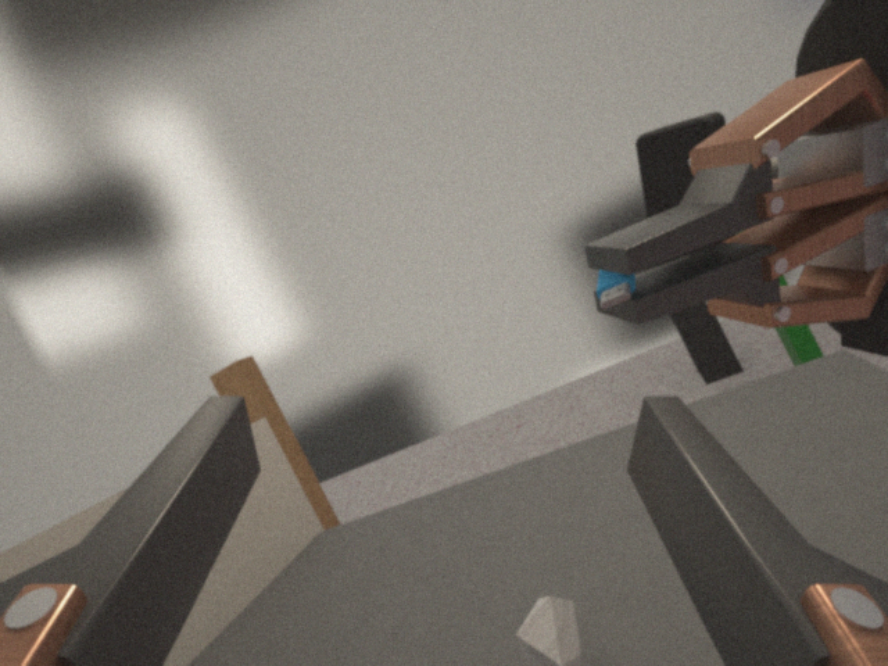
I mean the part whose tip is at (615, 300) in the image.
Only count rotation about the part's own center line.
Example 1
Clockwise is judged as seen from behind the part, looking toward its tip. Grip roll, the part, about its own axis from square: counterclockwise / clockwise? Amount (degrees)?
17 degrees clockwise
